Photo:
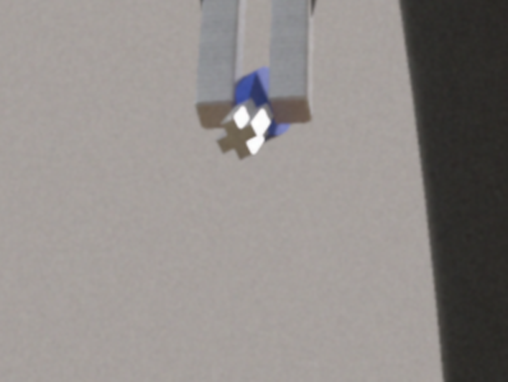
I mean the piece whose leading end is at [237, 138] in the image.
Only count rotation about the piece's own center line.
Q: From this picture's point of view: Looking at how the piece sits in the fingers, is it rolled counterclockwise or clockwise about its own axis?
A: counterclockwise
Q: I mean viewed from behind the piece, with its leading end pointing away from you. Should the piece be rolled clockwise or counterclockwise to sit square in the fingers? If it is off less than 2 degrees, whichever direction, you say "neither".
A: counterclockwise
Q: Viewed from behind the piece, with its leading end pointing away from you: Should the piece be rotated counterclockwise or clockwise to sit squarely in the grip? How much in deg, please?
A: counterclockwise, 22.2 degrees
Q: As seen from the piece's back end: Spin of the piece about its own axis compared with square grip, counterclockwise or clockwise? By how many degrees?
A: clockwise, 22.2 degrees
